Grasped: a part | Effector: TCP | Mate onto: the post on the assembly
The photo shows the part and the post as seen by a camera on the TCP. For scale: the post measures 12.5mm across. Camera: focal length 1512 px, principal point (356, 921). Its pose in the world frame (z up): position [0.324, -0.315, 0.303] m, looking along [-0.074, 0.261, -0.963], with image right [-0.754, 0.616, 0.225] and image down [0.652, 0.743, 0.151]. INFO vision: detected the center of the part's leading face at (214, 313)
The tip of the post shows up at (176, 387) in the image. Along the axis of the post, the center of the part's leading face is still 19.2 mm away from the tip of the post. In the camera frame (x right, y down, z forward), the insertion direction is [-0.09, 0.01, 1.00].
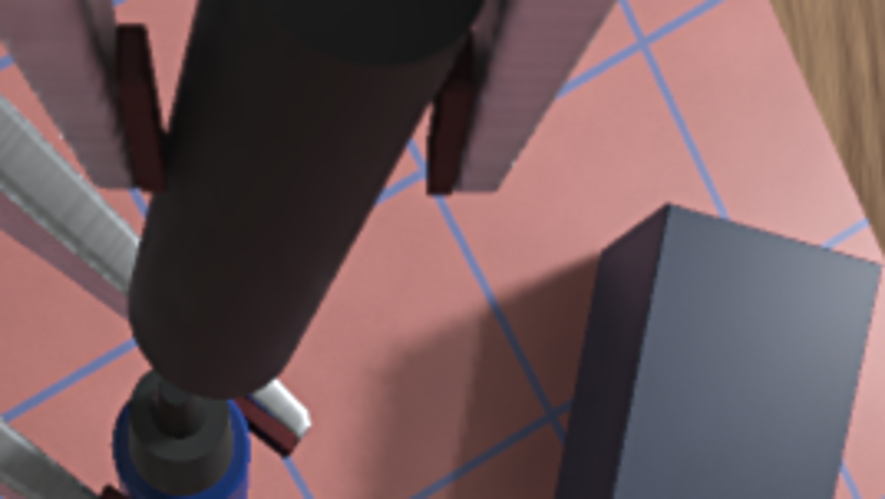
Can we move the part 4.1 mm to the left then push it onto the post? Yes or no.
No. Tilt the part's rear end 9 deg to the left, pivoting on its leading end. Then make that move, and guide it straight on.

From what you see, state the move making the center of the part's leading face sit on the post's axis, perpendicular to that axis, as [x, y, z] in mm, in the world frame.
[3.2, -2.5, -0.5]

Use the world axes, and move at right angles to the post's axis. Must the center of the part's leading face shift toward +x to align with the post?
Yes

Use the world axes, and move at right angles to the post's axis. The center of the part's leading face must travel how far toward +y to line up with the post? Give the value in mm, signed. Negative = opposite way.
-2.5

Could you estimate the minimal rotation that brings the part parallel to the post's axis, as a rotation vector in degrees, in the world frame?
[6, 7, 1]
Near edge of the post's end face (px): (177, 404)
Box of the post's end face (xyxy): [159, 369, 194, 404]
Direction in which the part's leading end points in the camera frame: [-0.24, 0.01, 0.97]
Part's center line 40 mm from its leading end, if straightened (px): (211, 74)
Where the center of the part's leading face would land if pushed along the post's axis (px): (214, 387)
